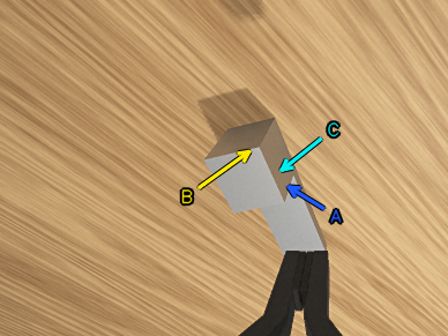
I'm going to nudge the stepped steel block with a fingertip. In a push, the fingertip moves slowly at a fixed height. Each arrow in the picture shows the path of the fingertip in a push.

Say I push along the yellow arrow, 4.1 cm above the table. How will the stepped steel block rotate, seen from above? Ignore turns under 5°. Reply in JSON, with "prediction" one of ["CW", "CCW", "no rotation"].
{"prediction": "CW"}
